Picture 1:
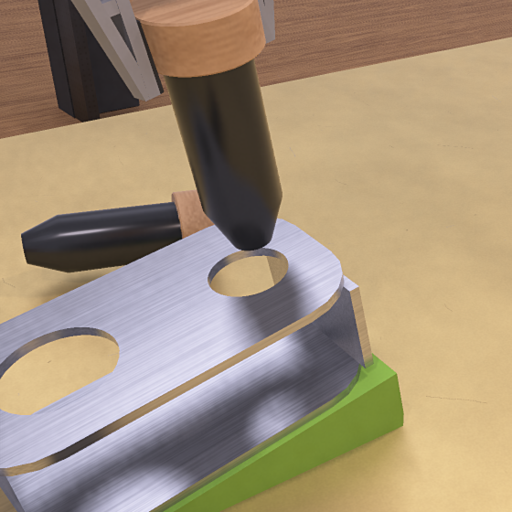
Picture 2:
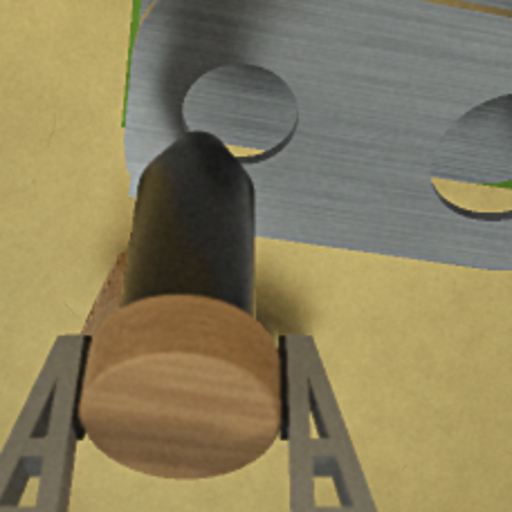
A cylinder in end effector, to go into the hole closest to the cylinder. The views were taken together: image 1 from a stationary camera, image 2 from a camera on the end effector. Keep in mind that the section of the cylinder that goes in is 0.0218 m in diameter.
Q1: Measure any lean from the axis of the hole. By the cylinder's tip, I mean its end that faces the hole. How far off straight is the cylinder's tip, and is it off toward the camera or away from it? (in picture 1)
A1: 2.2°, away from the camera
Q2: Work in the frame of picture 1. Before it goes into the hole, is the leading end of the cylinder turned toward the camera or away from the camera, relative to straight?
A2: away
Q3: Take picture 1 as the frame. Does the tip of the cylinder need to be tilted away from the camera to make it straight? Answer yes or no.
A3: no
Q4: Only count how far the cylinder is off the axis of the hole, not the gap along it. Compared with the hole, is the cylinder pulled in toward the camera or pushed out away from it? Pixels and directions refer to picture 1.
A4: Pushed out
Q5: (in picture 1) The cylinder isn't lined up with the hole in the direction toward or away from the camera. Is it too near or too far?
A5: Too far
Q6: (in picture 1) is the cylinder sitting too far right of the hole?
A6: yes
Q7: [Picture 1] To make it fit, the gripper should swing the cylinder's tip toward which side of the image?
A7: Right
